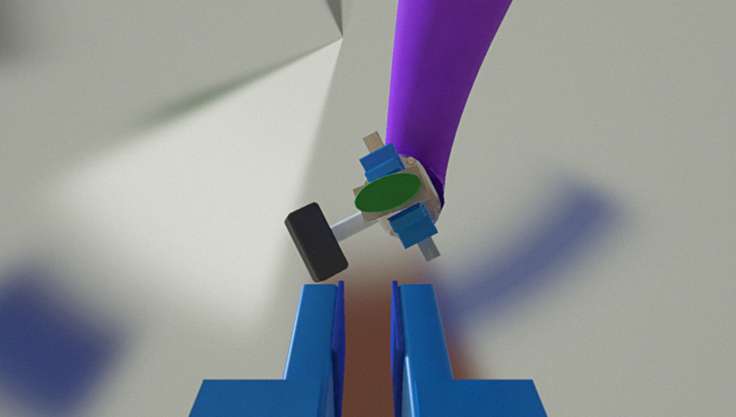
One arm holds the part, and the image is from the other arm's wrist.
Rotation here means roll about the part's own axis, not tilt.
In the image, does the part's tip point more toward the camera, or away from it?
Toward

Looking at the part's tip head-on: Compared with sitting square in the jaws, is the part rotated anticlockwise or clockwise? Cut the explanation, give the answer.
Clockwise
